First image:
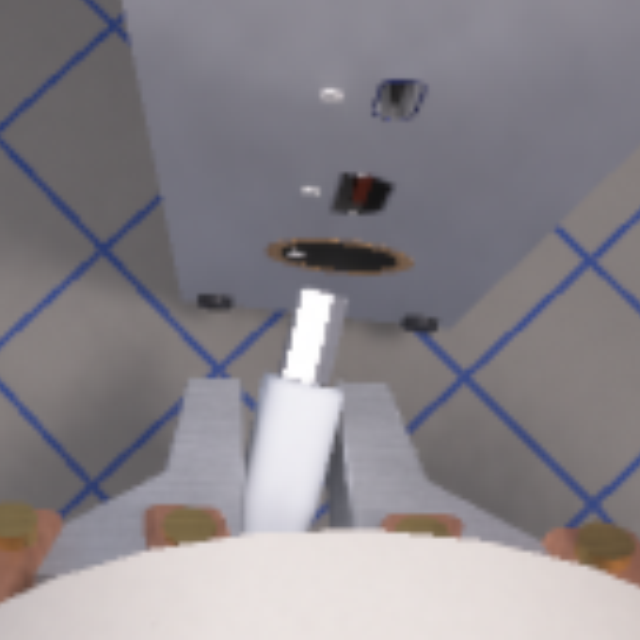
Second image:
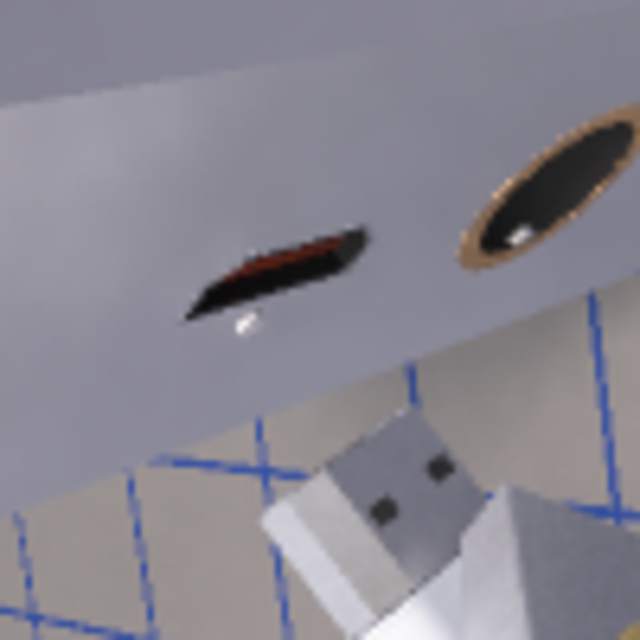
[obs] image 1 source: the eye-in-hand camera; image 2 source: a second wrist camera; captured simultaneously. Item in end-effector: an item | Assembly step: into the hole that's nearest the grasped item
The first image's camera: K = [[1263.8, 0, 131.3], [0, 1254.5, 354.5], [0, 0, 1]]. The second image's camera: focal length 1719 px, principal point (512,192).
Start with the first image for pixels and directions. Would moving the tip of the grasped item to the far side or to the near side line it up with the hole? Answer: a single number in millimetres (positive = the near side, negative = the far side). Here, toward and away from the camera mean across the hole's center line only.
-2
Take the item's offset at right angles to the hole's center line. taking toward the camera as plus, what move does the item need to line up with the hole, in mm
-2 mm
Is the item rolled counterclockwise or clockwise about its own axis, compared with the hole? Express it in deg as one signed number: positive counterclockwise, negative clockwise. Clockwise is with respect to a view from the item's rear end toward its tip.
-2
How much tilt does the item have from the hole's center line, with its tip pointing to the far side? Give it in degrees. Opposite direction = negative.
-8
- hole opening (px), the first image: (361,195)
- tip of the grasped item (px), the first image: (321,295)
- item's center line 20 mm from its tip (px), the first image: (278,485)
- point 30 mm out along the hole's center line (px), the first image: (332,480)
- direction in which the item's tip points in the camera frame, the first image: [0.22, -0.98, -0.03]
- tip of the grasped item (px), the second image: (347,451)
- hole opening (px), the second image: (287,268)
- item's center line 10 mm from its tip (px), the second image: (450,583)
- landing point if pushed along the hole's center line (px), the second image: (242,306)
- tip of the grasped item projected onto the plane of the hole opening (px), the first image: (333,187)
